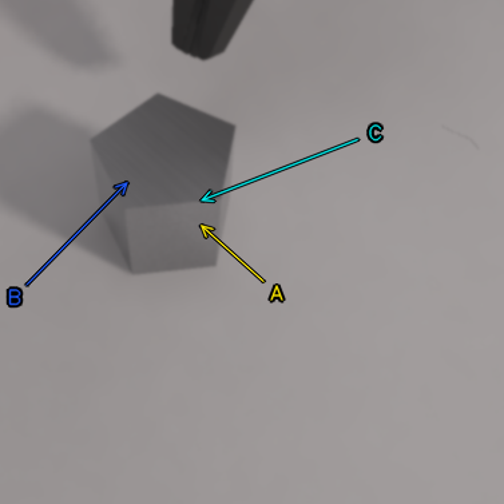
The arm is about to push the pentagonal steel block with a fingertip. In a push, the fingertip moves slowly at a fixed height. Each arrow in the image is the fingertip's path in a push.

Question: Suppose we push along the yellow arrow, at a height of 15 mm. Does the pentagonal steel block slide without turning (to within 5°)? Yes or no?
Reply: Yes
